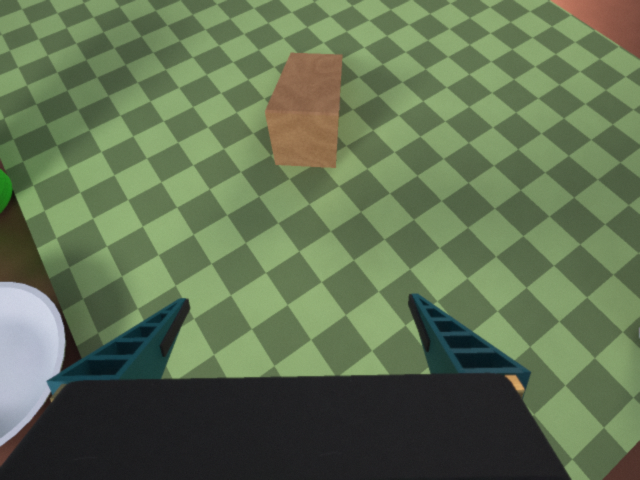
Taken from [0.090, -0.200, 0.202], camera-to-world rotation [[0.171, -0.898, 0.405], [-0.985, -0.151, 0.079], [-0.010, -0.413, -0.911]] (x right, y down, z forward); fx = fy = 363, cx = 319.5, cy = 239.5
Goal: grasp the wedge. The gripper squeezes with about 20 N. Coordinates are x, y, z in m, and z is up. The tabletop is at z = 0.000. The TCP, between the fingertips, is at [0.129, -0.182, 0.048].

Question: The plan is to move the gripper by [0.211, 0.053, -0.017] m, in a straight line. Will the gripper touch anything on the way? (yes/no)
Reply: no

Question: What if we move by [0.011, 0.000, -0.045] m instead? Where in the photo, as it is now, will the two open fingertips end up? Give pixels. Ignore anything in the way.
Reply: [223, 304] and [392, 300]

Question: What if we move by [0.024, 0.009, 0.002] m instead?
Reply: [186, 247] and [394, 243]
